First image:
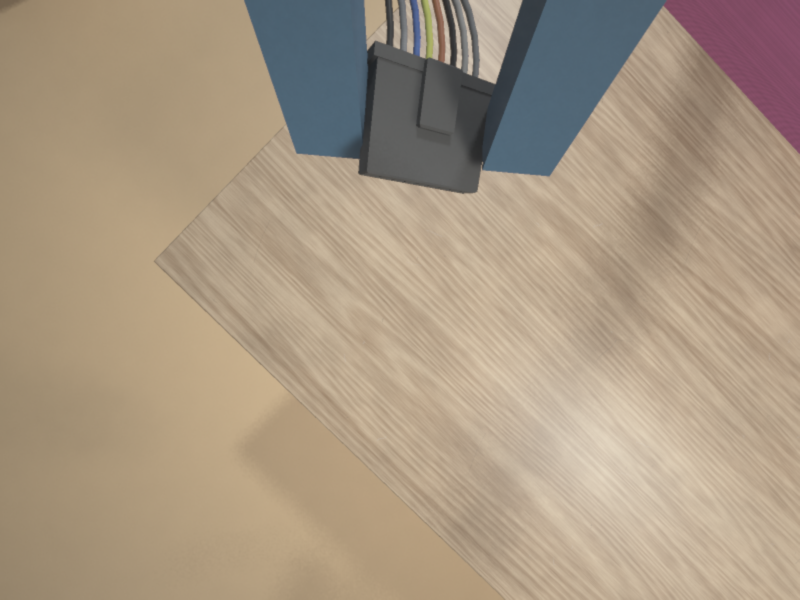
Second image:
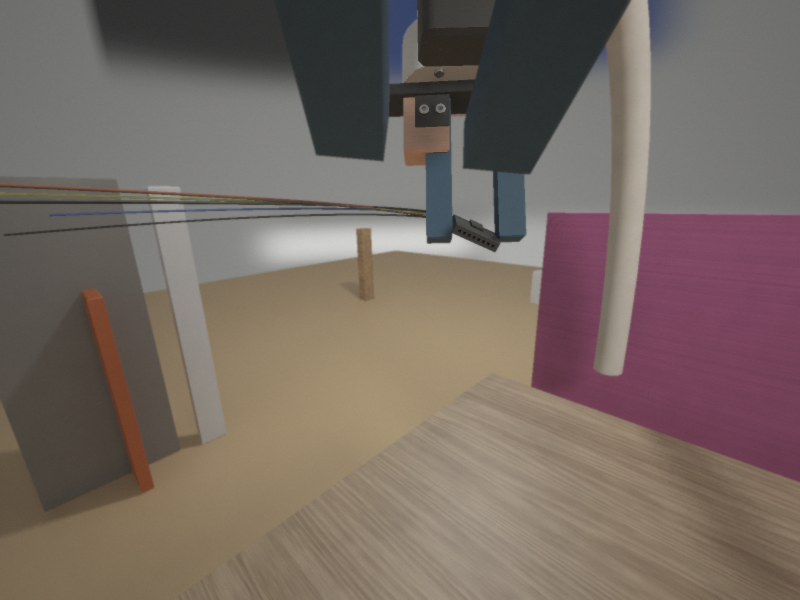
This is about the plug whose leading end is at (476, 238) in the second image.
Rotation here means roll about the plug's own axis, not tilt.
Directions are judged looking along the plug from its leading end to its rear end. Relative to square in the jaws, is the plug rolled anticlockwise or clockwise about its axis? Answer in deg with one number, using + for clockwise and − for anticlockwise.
+25

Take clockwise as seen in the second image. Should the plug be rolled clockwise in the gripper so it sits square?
no
